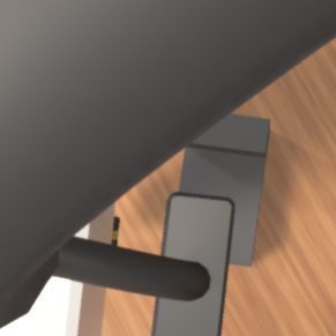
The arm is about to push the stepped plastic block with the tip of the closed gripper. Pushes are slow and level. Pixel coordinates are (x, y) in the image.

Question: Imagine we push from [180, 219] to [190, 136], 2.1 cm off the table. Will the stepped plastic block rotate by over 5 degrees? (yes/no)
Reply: yes
